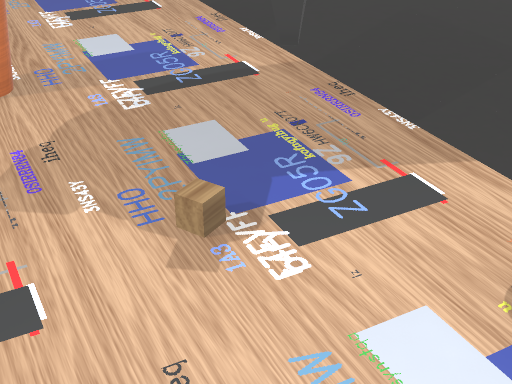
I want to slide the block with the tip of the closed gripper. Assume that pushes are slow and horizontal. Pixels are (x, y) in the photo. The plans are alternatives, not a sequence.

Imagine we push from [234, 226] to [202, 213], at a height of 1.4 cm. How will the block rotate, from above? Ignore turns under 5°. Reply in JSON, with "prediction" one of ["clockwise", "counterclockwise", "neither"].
{"prediction": "clockwise"}

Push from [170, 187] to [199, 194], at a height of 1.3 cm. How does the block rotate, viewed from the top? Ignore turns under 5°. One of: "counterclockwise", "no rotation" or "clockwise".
clockwise

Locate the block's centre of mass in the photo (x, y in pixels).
[200, 207]
